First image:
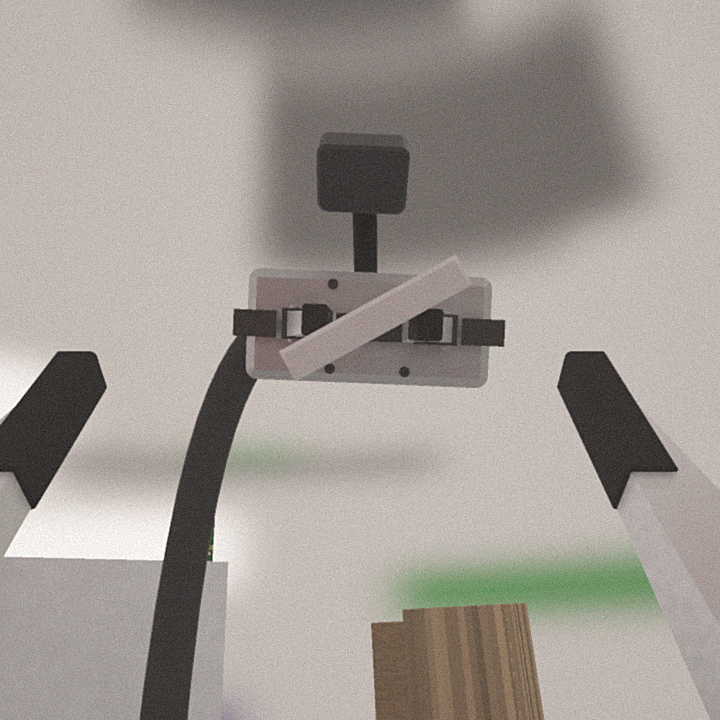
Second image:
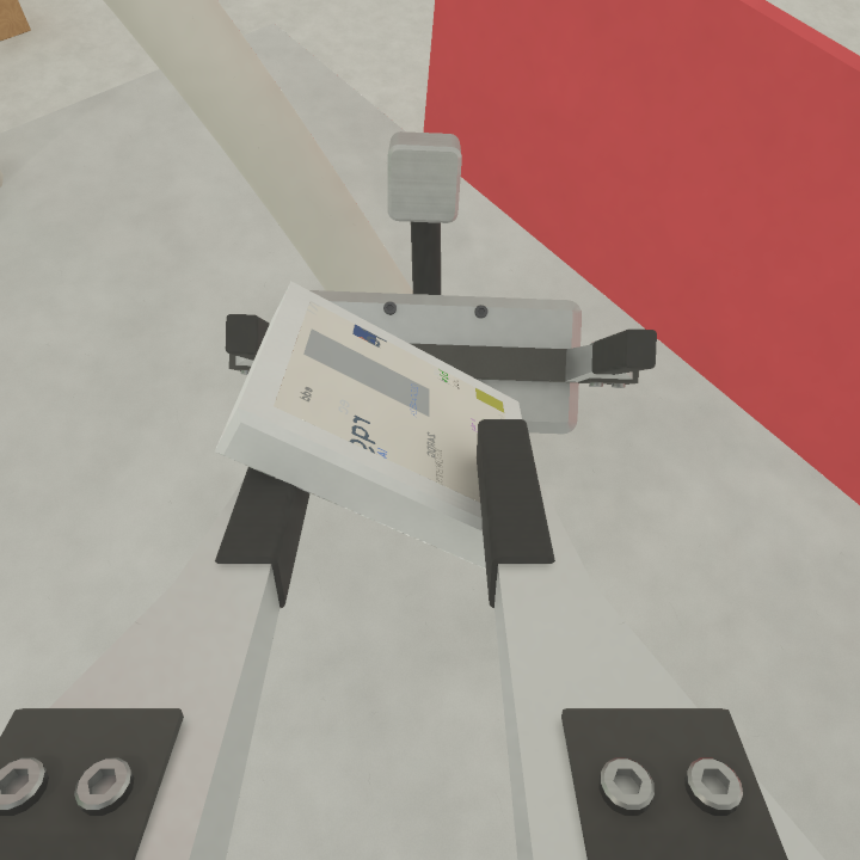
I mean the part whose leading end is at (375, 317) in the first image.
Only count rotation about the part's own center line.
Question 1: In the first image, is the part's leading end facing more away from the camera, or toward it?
toward
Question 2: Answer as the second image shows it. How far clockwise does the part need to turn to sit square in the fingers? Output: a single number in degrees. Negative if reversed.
-31.1
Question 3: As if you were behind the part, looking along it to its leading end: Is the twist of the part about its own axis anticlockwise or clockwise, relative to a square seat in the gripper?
clockwise
